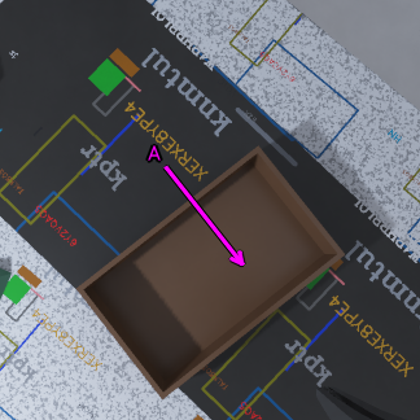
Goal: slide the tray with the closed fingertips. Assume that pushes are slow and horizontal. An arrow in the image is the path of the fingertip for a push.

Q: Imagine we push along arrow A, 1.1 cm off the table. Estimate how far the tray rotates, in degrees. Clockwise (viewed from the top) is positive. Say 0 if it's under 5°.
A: 30
